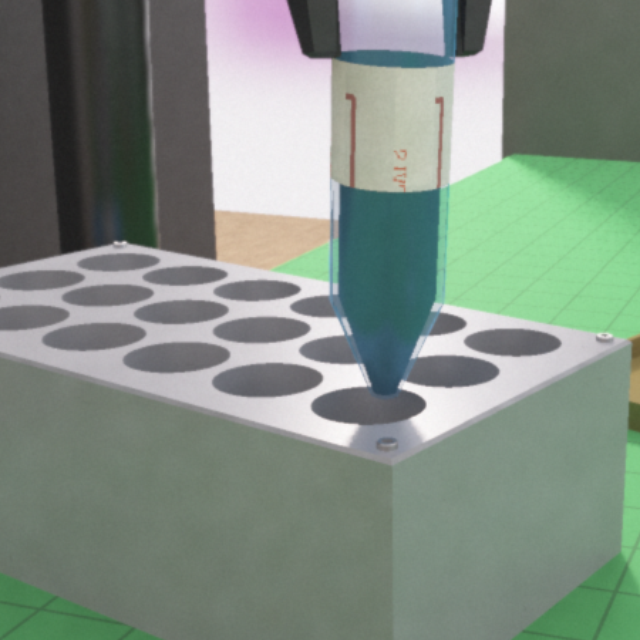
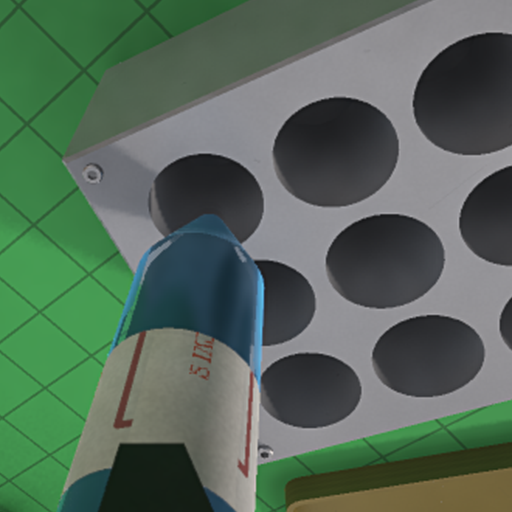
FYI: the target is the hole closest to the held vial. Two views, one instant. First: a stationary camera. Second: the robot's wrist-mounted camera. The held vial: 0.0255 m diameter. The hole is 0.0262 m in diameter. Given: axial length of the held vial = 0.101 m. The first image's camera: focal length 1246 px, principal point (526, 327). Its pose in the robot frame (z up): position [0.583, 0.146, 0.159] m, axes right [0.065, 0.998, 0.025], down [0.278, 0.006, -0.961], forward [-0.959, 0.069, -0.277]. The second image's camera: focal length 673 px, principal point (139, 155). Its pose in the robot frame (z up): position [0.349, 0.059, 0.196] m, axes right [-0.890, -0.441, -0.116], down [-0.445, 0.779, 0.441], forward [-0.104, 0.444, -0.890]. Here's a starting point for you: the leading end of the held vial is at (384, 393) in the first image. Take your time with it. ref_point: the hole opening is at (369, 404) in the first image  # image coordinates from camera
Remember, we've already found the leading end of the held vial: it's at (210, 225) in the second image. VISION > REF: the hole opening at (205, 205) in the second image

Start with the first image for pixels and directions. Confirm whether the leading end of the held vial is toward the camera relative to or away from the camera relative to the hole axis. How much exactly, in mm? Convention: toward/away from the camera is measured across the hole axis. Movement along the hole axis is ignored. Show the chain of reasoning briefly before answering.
The first image: tip at (384, 393), hole at (369, 404)
The second image: tip at (210, 225), hole at (205, 205)
Let g be the gap along the axis, d the offset away from the first image's camera, and s the offset to the right in the first image
s ≈ 3.5 mm
In the first image it looks 2.4 mm out along the axis: 0.94 g + 0.34 d = 2.4
In the second image it looks 1.3 mm across the axis (right is positive): 0.92 d - 0.39 s = 1.3
Solving: g = 1.5 mm, d = 2.9 mm
Final answer: away, 2.9 mm
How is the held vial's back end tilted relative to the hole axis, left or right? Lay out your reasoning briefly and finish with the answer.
Tip at (384, 393)
50 mm back along its center line: (390, 179)
If it were straight, that would be at (383, 176)
The difference has a component of 7.0 px right
At about 4.66 px/mm, that's 7.0 / 4.66 = 1.5 mm
Its back end leans asin(1.5 / 50) = 2° that way, so its tip points left
Final answer: right
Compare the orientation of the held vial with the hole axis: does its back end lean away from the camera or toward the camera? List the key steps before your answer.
If it were straight, the held vial would be seen about 71° from end-on
It's seen about 67° from end-on
Its back end leans 71 - 67 = 4° toward the camera, so its tip points away from the camera
Final answer: toward
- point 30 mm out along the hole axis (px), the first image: (367, 275)
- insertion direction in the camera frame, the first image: [-0.03, 0.96, 0.28]
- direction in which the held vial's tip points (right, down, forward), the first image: [-0.06, 0.94, 0.34]
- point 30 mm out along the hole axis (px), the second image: (200, 286)
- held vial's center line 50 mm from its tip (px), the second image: (179, 388)
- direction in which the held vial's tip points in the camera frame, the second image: [0.19, -0.44, 0.88]
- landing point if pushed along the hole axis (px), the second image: (210, 222)
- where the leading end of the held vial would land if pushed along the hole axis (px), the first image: (384, 400)
